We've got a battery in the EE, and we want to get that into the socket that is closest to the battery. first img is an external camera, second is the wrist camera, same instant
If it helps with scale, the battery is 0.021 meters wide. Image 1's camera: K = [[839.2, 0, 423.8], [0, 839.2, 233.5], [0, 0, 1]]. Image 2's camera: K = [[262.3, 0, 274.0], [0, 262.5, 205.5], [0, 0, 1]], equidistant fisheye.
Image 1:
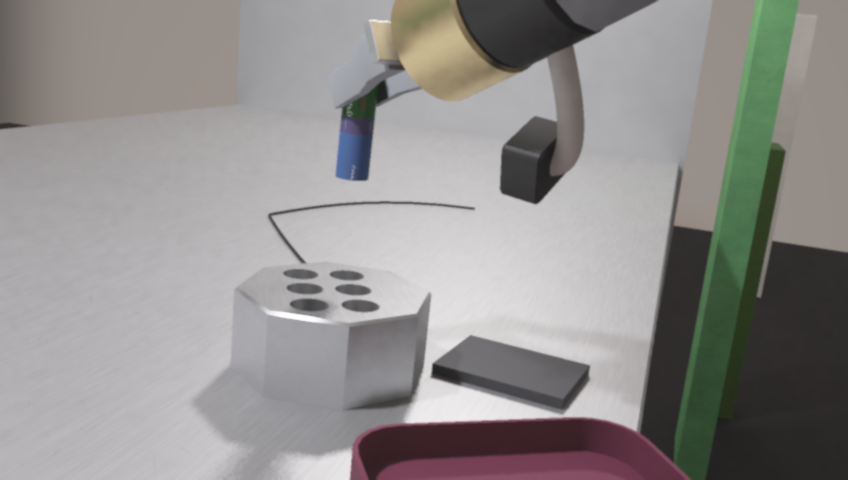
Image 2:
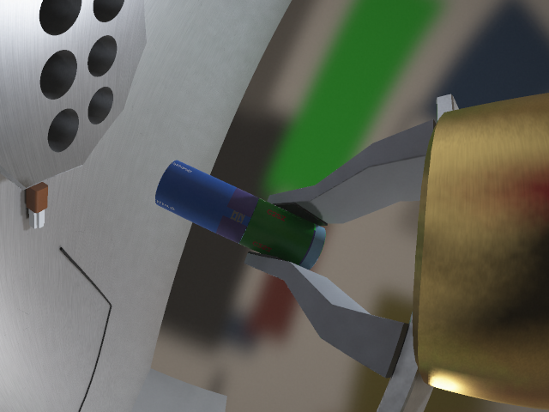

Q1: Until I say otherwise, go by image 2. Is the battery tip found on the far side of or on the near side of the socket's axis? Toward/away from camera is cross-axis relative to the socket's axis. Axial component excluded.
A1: Far side

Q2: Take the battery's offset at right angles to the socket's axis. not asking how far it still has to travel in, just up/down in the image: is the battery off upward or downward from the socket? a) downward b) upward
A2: a

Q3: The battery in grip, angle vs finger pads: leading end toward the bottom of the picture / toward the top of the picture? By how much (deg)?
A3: Up, 3°

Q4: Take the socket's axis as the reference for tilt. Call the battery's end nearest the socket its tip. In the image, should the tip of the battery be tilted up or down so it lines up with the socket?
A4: down

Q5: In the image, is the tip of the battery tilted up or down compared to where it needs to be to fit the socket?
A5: up
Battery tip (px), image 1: (351, 178)
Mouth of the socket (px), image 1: (346, 275)
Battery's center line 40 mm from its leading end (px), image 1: (358, 114)
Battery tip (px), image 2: (167, 182)
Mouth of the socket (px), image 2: (63, 130)
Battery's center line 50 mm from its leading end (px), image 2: (272, 231)
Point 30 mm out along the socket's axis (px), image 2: (106, 149)
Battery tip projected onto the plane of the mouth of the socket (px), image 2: (66, 136)
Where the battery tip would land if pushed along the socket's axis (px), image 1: (344, 273)
